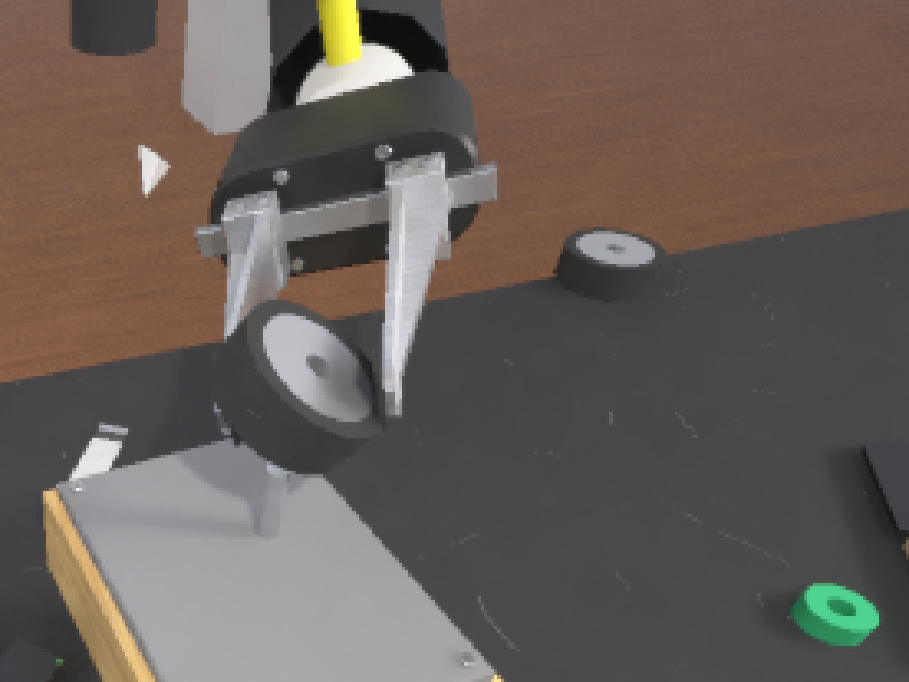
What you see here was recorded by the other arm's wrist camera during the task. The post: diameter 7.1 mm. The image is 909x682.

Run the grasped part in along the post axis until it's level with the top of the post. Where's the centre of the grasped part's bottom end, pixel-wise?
[266, 468]
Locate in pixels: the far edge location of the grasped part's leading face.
[287, 360]
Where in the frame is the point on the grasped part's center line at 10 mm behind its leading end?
[300, 384]
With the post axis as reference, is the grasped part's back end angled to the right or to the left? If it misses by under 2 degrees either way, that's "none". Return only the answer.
Right
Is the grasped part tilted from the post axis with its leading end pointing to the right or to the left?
Left
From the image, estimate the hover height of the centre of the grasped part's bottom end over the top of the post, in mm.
21.6
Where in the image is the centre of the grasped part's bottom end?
[276, 407]
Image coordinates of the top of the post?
[278, 468]
